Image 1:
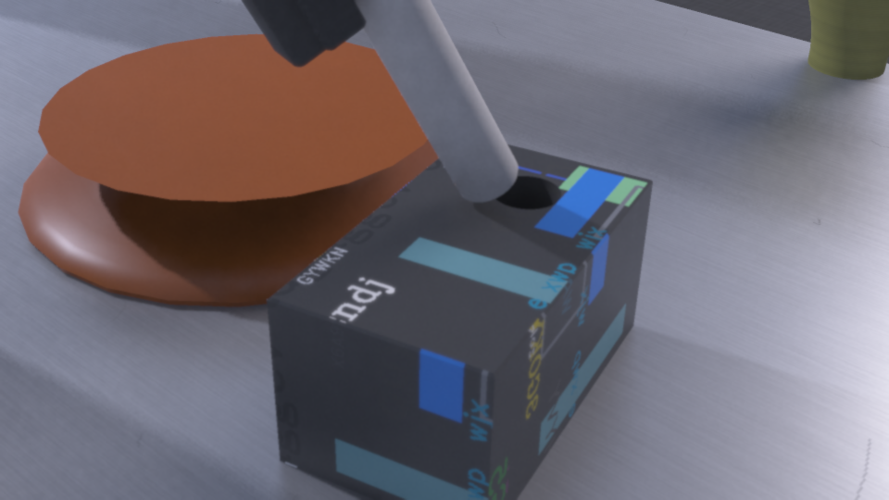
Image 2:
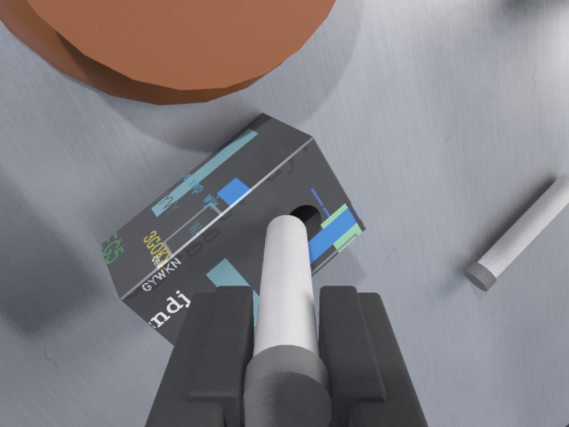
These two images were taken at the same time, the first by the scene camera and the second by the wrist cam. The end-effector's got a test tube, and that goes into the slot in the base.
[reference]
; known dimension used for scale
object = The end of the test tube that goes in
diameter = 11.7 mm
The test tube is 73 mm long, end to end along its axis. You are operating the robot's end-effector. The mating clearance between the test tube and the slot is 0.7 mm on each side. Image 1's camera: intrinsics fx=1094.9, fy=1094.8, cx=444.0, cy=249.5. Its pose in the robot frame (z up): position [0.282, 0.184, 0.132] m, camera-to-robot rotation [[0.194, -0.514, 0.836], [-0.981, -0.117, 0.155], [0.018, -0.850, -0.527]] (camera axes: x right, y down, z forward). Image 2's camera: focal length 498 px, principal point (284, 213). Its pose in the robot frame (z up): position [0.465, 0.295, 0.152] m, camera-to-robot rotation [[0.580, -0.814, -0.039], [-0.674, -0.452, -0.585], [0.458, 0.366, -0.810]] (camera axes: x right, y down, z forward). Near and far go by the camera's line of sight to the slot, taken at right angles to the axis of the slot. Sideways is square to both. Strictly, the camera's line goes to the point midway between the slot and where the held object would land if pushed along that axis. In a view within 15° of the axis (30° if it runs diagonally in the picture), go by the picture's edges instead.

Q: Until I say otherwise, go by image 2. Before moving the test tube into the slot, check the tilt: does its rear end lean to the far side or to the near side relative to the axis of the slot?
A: Near side

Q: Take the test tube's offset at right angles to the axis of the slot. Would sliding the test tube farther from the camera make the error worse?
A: No

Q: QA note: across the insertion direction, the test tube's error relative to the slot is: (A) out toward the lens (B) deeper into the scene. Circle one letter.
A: A

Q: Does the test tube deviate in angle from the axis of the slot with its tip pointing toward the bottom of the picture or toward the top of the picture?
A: Up

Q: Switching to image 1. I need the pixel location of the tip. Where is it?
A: (490, 181)

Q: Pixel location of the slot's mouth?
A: (526, 192)

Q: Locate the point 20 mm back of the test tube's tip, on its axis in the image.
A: (443, 97)

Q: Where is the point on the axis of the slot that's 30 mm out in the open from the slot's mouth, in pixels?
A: (536, 38)

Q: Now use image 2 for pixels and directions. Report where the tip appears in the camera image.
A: (286, 232)

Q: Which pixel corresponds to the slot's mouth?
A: (303, 224)

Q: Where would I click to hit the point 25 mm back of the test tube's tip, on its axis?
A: (286, 270)

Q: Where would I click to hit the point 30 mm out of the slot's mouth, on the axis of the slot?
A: (360, 270)

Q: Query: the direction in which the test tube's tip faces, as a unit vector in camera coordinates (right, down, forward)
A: [0.00, -0.33, 0.94]

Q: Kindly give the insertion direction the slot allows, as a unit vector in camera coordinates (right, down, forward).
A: [-0.46, -0.37, 0.81]

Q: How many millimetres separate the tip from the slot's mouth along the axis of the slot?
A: 3.8 mm

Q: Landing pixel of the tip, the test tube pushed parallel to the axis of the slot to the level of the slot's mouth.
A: (280, 227)

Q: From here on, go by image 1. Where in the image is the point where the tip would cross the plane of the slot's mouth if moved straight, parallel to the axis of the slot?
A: (489, 200)
